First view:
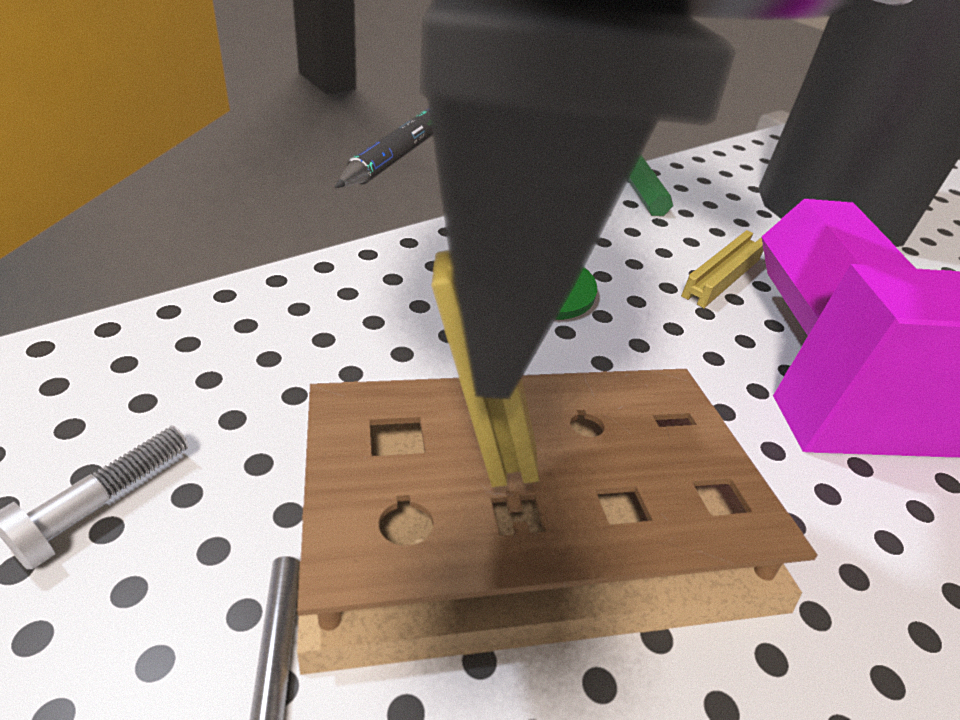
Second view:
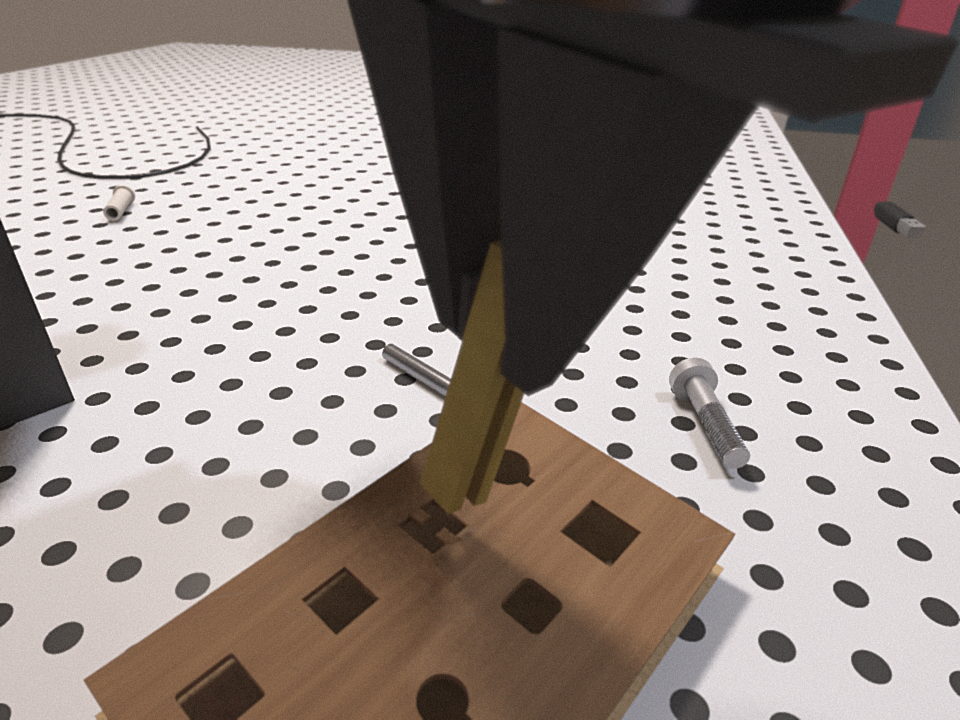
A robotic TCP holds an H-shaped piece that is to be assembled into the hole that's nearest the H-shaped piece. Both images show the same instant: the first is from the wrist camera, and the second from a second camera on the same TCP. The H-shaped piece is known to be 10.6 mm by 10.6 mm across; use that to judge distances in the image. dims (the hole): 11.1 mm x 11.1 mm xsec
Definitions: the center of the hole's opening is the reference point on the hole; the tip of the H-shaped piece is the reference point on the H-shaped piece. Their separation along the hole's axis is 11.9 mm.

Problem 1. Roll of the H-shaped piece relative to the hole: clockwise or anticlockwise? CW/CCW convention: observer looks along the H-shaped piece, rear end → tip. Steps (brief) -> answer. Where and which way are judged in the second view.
Across its tip, its midline runs from (439, 482) to (464, 508)
Matched to the hole, that would run from (436, 483) to (467, 507)
So it's rolled about 11° clockwise
So: clockwise

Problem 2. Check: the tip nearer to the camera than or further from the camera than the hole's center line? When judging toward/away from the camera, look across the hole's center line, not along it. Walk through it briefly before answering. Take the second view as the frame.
The second view: tip at (452, 495), hole at (433, 525)
The first view: tip at (515, 467), hole at (518, 513)
Let g be the gap along the axis, d the offset away from the second view's camera, and s the offset to the right in the second view
s ≈ 3.7 mm
In the second view it looks 6.4 mm out along the axis: 0.63 g + 0.78 d - 0.02 s = 6.4
In the first view it looks 9.9 mm out along the axis: 0.65 g - 0.67 d + 0.36 s = 9.9
Solving: g = 11.9 mm, d = -1.3 mm
So: nearer

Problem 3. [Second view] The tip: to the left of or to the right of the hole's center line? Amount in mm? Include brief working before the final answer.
Tip at (452, 495), hole at (433, 525)
Gap along the axis ≈ 11.9 mm
Pushed straight in, it lands at (448, 530)
Its miss has a component of 16.0 px to the right
Scale that way ≈ 4.38 px/mm
Offset = 16.0 / 4.38 = 3.7 mm
So: 3.7 mm right

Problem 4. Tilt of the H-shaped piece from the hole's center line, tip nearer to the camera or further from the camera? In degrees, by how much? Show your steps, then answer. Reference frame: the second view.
Tip at (452, 495)
30 mm back along its center line: (491, 374)
If it were straight, that would be at (462, 388)
The difference has a component of 21.4 px further from the camera
At about 3.21 px/mm, that's 21.4 / 3.21 = 6.7 mm
Its rear end leans asin(6.7 / 30) = 13° that way, so its tip points nearer to the camera
So: 13° nearer

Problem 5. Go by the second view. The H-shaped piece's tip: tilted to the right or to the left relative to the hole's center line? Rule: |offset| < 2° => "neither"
left

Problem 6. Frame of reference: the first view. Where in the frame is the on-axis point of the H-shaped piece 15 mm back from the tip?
(503, 422)

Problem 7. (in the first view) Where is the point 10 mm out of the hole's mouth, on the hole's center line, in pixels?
(523, 484)

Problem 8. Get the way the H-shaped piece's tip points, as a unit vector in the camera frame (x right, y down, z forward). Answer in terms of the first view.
[0.20, 0.75, 0.62]

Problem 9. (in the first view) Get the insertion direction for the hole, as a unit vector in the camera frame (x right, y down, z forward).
[-0.09, 0.80, 0.59]

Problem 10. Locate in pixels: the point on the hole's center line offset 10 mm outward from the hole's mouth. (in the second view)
(435, 495)

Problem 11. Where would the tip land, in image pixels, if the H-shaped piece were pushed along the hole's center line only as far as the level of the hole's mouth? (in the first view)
(509, 502)
